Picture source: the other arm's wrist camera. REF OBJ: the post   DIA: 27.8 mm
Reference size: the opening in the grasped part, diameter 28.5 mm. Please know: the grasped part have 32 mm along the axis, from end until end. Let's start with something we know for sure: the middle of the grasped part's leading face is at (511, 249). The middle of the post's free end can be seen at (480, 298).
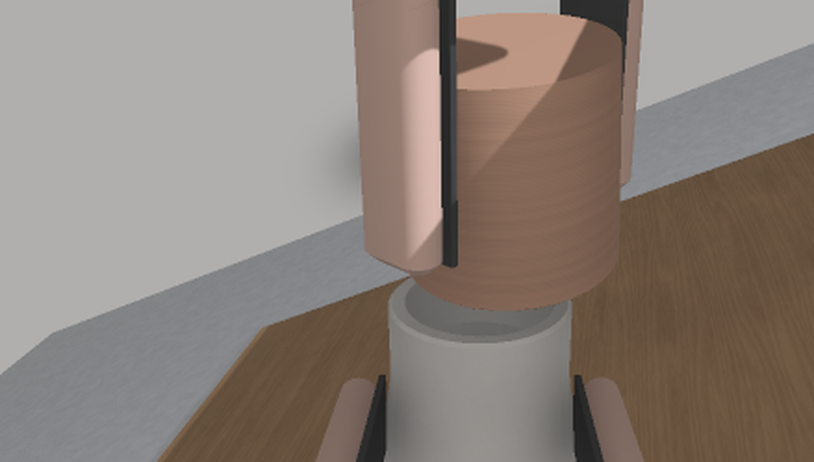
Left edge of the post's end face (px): (392, 297)
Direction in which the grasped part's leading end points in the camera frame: [0.06, 0.88, 0.48]
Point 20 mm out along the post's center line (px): (480, 173)
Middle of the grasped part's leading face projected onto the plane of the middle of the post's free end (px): (511, 291)
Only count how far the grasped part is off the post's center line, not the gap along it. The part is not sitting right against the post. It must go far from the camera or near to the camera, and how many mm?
Near to the camera, by 2.4 mm.
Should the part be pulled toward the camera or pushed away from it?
pulled
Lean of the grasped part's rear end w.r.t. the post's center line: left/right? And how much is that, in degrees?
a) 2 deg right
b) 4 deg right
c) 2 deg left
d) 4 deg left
d
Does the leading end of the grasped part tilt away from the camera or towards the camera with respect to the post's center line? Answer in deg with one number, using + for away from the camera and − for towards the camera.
+7
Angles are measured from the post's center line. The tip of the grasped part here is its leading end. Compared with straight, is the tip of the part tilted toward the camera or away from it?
The tip is tilted 7° away from the camera.
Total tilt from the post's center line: 8 deg
